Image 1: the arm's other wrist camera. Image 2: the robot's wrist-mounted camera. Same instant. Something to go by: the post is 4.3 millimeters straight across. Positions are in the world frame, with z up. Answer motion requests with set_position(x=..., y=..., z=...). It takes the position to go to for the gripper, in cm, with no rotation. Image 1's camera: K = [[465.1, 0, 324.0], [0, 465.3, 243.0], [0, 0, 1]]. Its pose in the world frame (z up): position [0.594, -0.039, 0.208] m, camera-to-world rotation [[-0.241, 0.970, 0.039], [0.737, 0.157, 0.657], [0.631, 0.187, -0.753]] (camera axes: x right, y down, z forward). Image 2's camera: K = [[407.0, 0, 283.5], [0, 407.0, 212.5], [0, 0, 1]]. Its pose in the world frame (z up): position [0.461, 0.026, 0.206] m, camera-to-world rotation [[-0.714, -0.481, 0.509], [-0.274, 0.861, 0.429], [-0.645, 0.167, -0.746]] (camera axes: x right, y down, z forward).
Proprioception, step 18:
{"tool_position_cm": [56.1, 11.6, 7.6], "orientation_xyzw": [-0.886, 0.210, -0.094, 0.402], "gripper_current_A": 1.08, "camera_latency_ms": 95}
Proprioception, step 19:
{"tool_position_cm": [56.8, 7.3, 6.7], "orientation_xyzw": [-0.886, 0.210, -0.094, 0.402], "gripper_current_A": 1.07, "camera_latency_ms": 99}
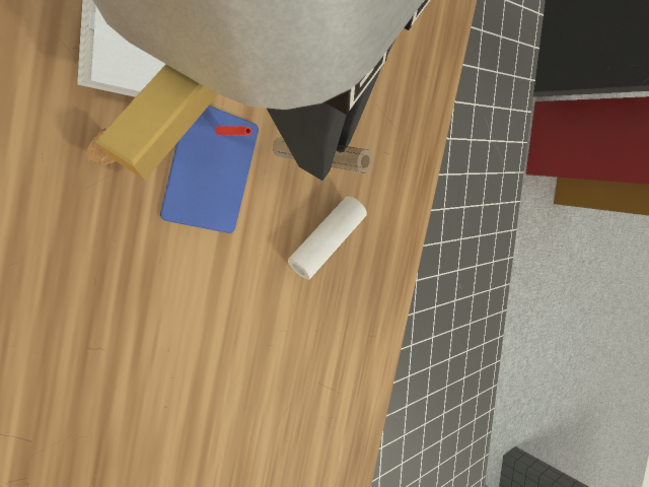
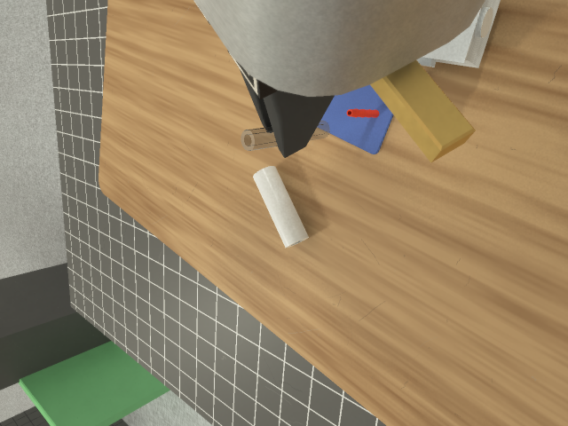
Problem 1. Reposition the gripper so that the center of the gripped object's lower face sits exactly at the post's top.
set_position(x=56.4, y=6.3, z=5.5)
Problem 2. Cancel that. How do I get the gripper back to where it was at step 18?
set_position(x=56.1, y=11.6, z=7.6)
